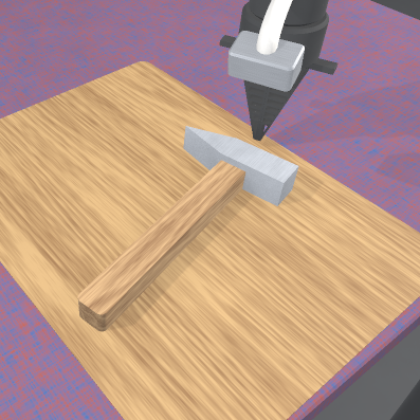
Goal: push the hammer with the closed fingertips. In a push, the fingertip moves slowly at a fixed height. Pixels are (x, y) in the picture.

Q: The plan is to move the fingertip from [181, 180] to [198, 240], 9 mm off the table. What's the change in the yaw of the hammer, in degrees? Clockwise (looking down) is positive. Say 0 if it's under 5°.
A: -23
